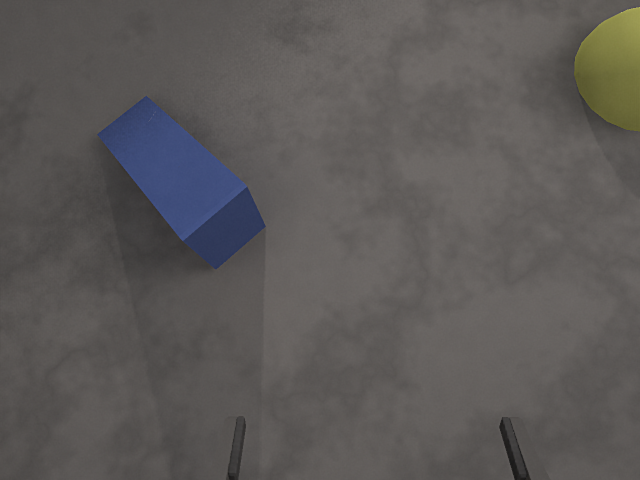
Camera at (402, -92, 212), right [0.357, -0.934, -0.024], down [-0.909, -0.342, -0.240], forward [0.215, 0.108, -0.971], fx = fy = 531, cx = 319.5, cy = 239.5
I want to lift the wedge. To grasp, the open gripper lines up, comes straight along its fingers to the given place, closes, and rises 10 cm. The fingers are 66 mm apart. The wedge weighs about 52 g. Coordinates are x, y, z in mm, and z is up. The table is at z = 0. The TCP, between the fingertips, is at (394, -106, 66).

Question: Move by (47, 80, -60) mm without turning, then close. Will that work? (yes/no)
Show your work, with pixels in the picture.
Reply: Open fingertips: (132, 217) and (294, 216)
Their height above the table: 6 mm
Way in: clear.
The fingers overlap it by 27 mm from their tips.
Width at the pads: 38 mm
Once gripped, the pads press on it about 15° from head-on.
Weight: about 52 g
Center of mass: (187, 186)
The pads can hold that.
Answer: yes

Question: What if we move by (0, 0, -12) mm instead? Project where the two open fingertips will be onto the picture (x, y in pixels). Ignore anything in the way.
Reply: (252, 416) and (487, 417)

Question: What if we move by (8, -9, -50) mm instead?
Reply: (301, 394) and (488, 394)

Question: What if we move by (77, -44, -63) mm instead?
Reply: (446, 257) and (613, 256)

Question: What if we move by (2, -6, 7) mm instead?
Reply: (266, 423) and (535, 424)

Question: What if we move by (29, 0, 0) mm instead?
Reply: (286, 317) and (530, 316)

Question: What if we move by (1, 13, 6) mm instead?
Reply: (198, 400) and (459, 400)

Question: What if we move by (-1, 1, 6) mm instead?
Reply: (235, 423) and (501, 423)
